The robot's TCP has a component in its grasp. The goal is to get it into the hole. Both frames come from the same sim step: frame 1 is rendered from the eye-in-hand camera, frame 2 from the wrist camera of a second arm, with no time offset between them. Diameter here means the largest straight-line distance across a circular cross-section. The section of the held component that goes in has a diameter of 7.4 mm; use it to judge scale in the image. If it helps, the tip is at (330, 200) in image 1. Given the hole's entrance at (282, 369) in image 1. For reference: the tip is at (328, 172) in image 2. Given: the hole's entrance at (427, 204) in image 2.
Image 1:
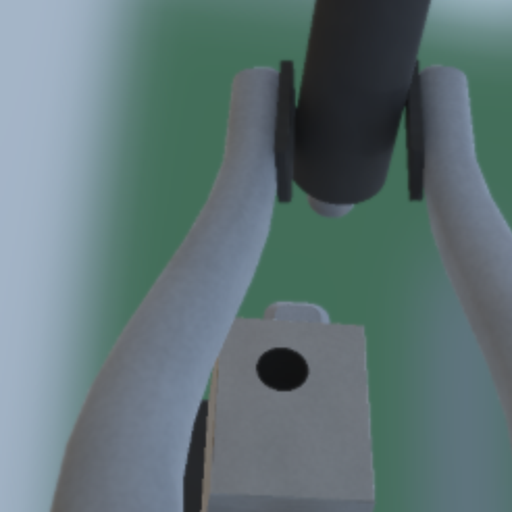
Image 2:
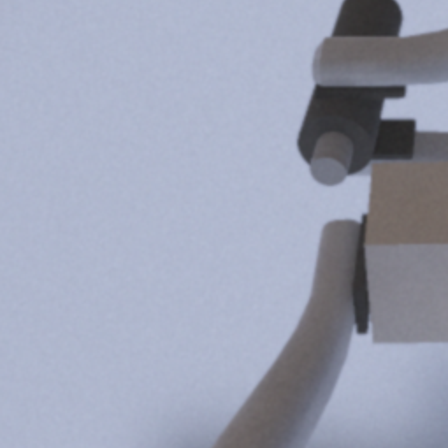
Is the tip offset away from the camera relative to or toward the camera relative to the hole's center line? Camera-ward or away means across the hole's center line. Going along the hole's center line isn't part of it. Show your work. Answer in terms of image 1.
Image 1: tip at (330, 200), hole at (282, 369)
Image 2: tip at (328, 172), hole at (427, 204)
Let g be the gap along the axis, d the offset away from image 1's camera, and s the offset to the right in image 1
s ≈ 2.3 mm
In image 1 it looks 25.7 mm out along the axis: 0.62 g + 0.78 d - 0.01 s = 25.7
In image 2 it looks -19.2 mm across the axis (right is positive): -0.98 d + 0.19 s = -19.2
Solving: g = 16.3 mm, d = 20.0 mm
Answer: Away
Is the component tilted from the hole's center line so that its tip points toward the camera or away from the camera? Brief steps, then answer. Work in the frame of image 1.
Tip at (330, 200)
30 mm back along its center line: (359, 60)
If it were straight, that would be at (360, 48)
The difference has a component of 10.9 px toward the camera
At about 4.25 px/mm, that's 10.9 / 4.25 = 2.6 mm
Its tail end leans asin(2.6 / 30) = 5° that way, so its tip points away from the camera
Answer: Away
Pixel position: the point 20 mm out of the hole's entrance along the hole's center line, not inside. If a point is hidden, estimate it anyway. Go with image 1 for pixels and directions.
(299, 276)
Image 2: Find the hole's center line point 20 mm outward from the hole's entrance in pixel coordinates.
(428, 136)
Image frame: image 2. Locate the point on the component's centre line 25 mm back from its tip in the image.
(348, 97)
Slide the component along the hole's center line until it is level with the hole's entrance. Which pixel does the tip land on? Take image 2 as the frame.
(320, 228)
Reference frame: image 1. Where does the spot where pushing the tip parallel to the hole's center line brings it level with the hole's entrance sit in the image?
(316, 271)
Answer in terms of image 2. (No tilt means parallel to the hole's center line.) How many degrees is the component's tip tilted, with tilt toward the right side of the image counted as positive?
-5°
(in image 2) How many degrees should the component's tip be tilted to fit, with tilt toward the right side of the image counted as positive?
5°
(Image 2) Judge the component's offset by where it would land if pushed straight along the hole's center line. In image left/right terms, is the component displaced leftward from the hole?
Yes
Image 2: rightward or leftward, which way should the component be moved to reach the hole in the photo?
rightward
